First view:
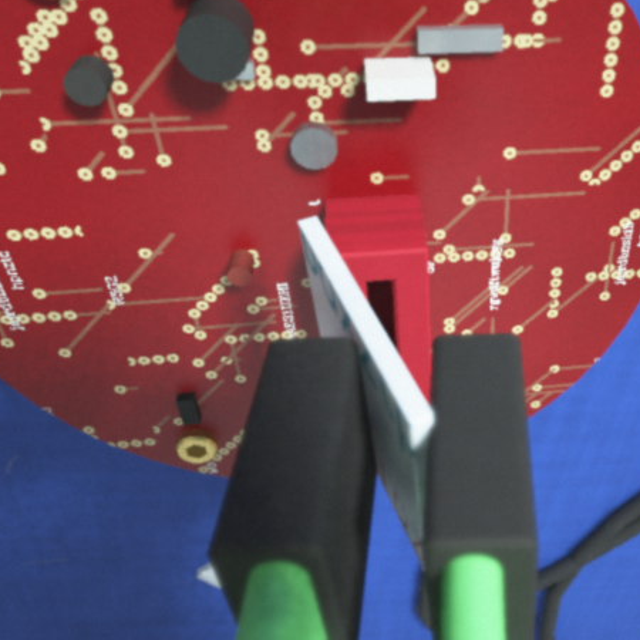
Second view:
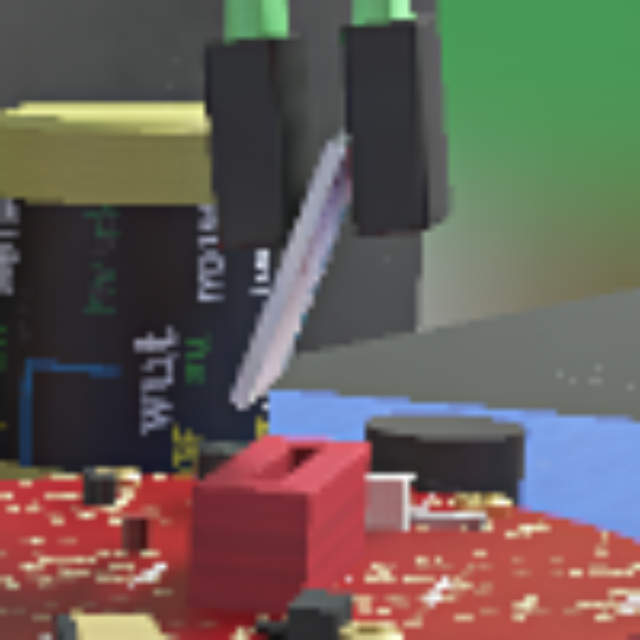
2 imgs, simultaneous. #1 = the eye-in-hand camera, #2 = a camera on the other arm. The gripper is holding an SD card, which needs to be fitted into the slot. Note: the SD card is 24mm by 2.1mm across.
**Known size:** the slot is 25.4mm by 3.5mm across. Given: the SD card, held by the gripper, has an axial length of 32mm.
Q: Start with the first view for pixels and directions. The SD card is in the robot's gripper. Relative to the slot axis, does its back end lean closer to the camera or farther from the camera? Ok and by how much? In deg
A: farther, 1.0 deg
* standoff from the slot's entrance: 6.0 mm
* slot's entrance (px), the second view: (285, 462)
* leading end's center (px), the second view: (256, 387)
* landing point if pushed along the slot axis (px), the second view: (254, 437)
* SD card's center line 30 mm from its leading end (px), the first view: (420, 485)
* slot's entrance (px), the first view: (384, 354)
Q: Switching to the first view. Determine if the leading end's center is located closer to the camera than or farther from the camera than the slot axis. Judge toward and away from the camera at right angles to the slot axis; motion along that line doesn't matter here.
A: closer
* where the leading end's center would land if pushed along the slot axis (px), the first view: (322, 269)
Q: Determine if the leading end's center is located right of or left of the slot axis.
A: left
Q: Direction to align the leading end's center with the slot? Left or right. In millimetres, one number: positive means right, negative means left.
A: 7.8
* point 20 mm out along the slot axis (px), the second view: (294, 286)
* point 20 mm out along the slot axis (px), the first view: (393, 466)
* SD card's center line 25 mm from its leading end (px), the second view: (332, 190)
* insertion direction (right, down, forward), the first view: [-0.16, -0.62, 0.77]
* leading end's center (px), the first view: (321, 299)
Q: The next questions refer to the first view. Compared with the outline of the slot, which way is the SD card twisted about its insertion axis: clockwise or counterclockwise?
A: It's twisted counterclockwise.
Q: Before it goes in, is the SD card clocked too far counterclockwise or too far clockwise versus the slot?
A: counterclockwise
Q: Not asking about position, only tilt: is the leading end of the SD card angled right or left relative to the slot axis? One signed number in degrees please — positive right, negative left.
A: -18.3
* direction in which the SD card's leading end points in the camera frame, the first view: [-0.46, -0.59, 0.66]
